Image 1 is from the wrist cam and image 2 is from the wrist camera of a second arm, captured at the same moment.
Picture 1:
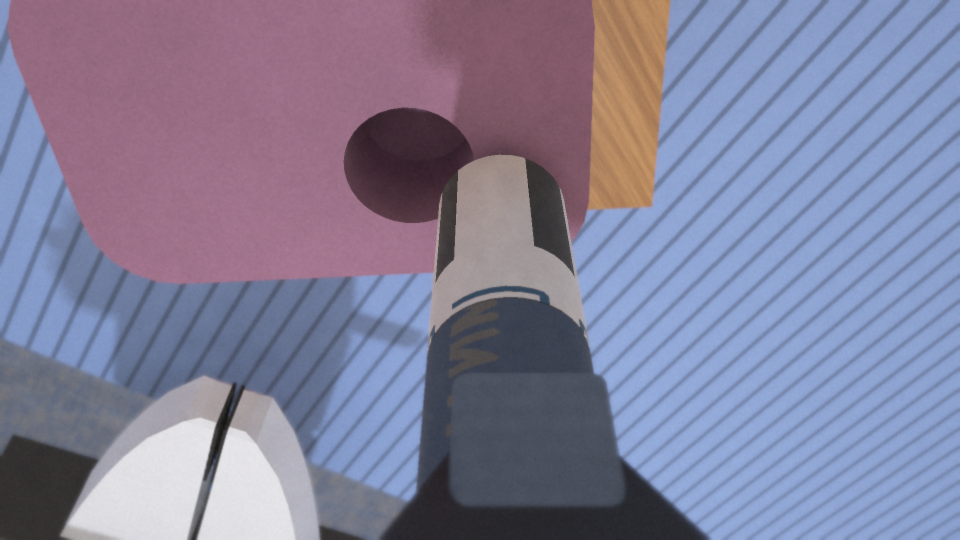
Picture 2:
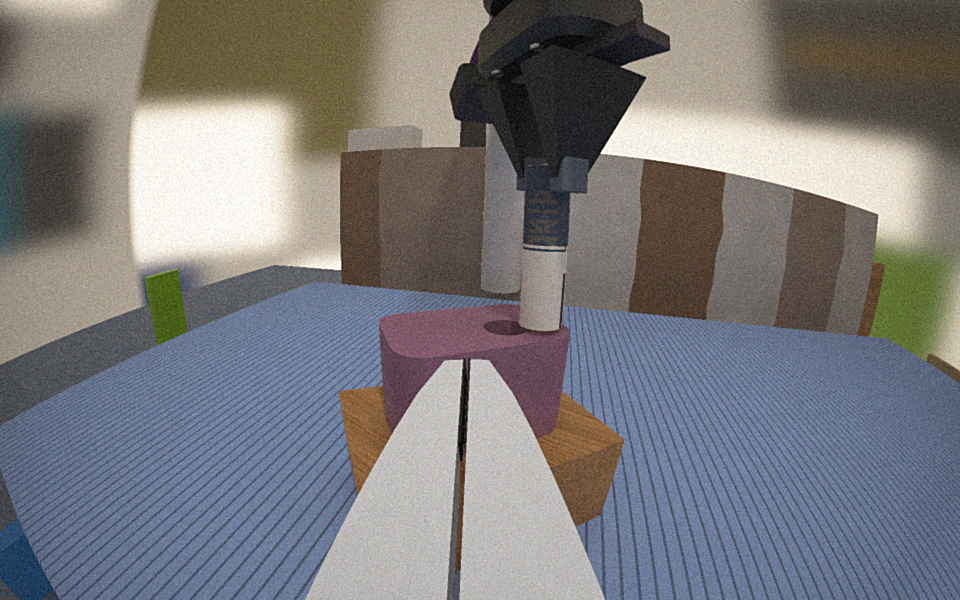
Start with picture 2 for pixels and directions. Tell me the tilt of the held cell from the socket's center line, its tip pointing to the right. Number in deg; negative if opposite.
1
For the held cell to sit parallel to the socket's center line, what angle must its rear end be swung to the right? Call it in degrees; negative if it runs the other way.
1
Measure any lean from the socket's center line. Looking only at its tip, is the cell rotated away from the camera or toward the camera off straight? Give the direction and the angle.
Toward the camera, 2°
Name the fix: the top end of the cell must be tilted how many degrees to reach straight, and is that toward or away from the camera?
2 degrees toward the camera
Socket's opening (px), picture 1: (409, 168)
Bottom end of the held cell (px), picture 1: (501, 210)
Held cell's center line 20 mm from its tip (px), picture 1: (505, 290)
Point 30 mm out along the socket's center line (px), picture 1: (392, 298)
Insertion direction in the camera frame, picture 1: [0.00, -0.59, 0.80]
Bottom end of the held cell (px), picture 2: (540, 324)
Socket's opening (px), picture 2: (505, 327)
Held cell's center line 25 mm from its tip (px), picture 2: (544, 265)
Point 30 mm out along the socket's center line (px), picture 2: (510, 256)
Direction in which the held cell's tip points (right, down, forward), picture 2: [-0.03, 0.97, 0.24]
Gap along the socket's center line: 2.0 mm
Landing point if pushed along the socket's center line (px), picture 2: (539, 329)
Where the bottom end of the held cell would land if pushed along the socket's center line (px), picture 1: (501, 203)
